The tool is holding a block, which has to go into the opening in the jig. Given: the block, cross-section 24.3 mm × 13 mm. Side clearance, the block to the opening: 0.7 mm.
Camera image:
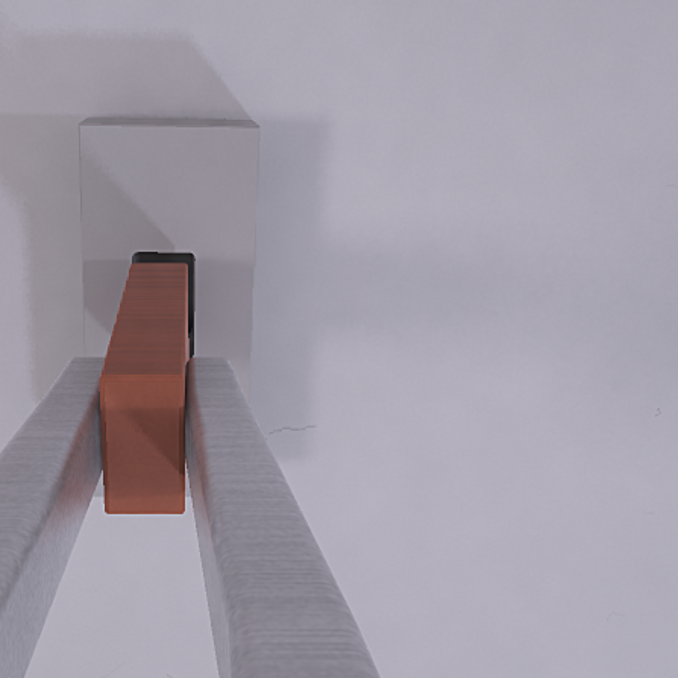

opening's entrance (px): (163, 306)
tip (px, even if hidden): (160, 313)
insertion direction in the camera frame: [-0.02, -0.31, 0.95]
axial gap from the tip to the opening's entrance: 2.9 mm
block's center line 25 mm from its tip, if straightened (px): (158, 347)
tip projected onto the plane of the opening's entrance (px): (160, 310)

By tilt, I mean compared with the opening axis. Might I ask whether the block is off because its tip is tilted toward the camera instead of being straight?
Yes

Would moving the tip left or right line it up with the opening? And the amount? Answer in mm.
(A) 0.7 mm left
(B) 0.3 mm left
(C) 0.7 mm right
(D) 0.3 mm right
C

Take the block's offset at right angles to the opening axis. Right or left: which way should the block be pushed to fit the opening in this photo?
It should be pushed to the right.

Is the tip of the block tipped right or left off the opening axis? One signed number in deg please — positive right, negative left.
1.2

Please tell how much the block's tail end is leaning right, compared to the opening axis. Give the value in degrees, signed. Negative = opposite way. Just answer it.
-1.2

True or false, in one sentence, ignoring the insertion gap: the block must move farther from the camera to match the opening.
False, it must not move farther from the camera.

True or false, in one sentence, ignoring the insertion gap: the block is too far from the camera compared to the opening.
True, it is too far from the camera.
